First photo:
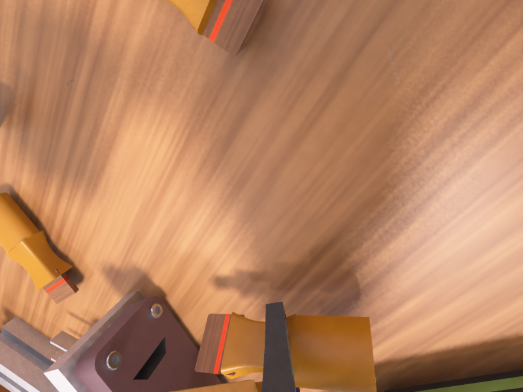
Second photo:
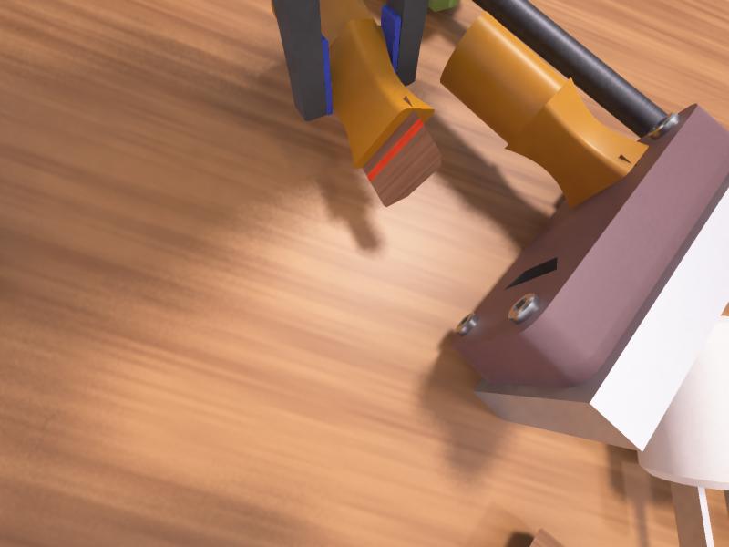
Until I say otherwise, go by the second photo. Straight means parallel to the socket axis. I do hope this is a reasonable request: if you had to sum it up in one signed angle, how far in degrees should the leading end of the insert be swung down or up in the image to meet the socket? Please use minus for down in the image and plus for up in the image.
+16°
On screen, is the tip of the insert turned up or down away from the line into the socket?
down
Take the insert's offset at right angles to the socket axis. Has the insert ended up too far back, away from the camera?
No
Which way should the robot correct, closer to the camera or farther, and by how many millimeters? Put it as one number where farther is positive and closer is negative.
+2.0 mm
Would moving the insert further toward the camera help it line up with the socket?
No
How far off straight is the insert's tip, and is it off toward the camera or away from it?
12°, toward the camera
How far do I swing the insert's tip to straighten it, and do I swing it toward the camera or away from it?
12°, away from the camera
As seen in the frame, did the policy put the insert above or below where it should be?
Below
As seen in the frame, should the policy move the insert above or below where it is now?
Above
